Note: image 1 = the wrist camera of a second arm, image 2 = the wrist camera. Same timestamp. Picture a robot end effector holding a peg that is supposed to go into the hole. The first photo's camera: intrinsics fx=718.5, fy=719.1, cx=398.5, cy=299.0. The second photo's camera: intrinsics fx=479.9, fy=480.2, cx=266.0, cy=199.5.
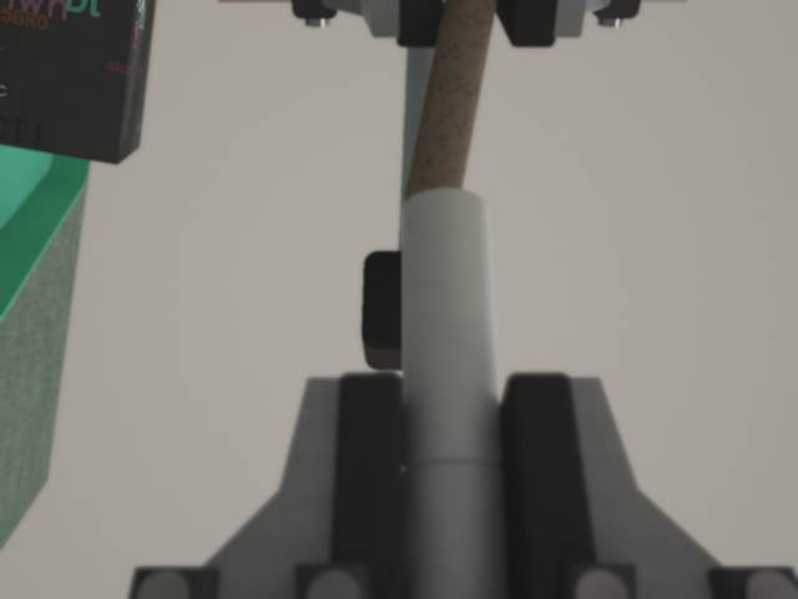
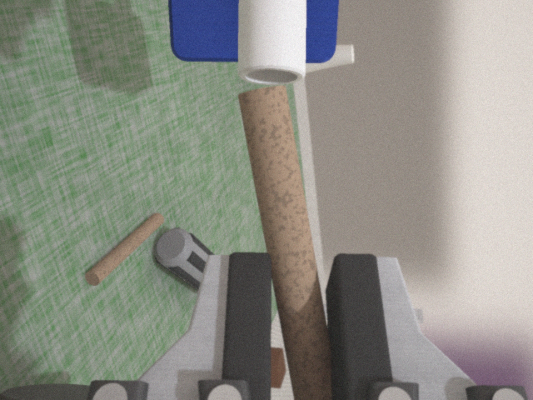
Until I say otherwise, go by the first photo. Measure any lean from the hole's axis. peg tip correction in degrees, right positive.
11.5
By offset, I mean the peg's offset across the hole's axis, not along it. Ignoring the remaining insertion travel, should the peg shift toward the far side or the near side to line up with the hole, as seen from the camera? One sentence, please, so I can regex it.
It should shift toward the near side.
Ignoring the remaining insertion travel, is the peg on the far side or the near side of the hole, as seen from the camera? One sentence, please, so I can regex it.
It is on the far side.
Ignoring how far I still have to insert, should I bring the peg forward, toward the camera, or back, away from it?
I should bring it forward.
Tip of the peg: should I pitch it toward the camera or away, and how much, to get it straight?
Toward, 6.5°
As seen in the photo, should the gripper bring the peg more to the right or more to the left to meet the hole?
It should bring it more to the right.
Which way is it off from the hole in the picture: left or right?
Left
